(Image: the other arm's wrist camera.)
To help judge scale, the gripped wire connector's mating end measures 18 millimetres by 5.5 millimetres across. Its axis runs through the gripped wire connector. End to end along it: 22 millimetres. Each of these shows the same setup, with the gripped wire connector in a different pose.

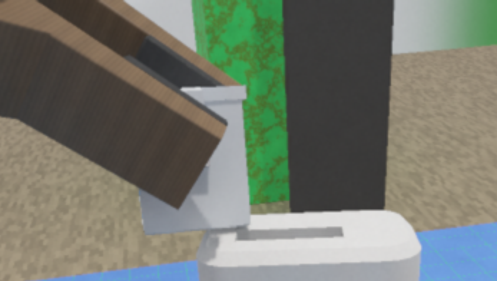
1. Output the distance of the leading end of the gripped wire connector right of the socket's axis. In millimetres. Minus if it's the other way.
-15.7
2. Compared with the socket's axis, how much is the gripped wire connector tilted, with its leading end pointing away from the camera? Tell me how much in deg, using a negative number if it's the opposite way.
-10

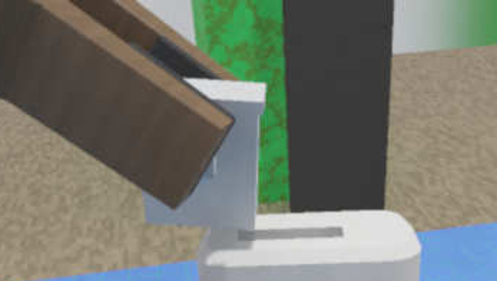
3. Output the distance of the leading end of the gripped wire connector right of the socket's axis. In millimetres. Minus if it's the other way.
-14.5
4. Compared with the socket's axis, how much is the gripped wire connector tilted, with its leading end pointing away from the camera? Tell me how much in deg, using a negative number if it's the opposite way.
18

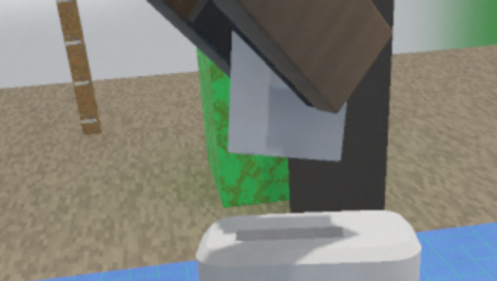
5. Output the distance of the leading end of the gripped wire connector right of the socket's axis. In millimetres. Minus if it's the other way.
-0.2
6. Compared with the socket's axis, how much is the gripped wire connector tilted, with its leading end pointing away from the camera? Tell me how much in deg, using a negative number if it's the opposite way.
-4

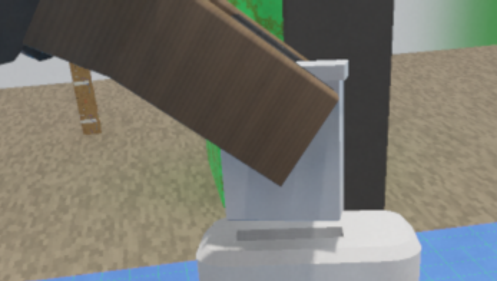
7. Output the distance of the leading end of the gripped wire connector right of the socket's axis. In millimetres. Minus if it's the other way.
-0.5
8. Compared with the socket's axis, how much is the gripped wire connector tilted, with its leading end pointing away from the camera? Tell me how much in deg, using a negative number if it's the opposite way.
0
